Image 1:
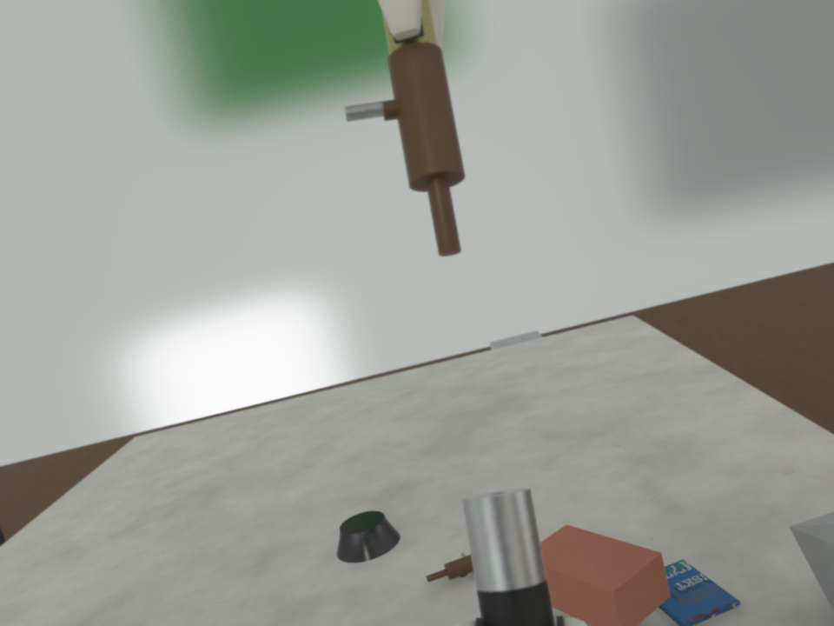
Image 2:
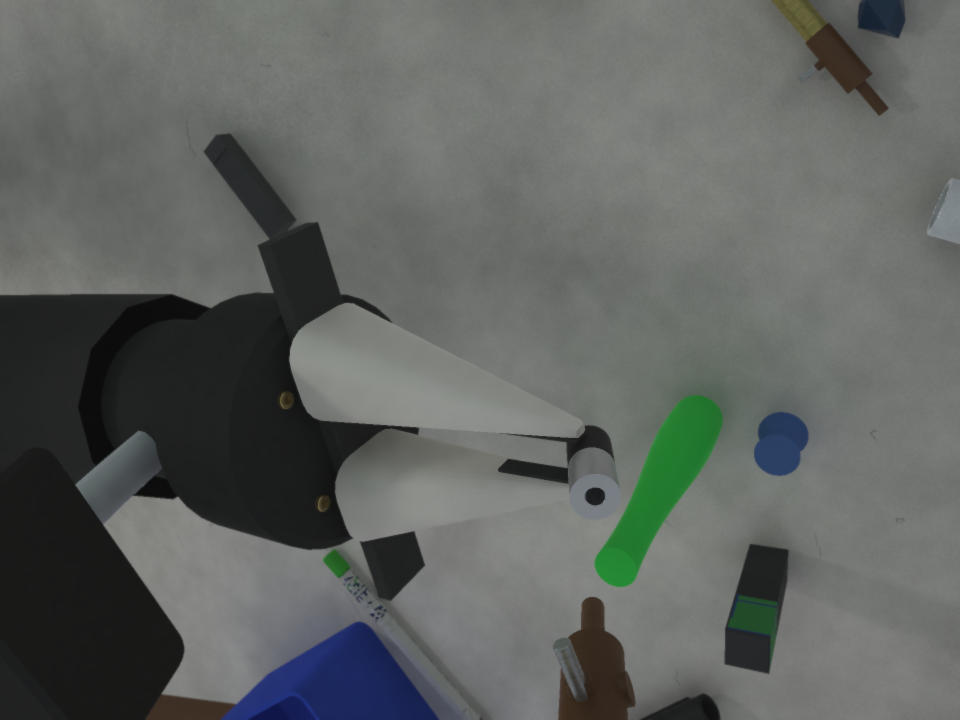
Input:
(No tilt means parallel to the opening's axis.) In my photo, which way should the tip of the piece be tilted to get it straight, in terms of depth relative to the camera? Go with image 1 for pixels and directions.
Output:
Toward the camera
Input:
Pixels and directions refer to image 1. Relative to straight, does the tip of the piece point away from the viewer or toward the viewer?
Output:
away
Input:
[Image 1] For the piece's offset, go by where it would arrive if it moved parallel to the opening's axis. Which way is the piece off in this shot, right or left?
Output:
It's off to the left.
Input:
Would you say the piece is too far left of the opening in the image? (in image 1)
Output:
Yes
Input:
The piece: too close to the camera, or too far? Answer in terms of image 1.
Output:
Too close
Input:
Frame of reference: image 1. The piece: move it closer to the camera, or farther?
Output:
Farther
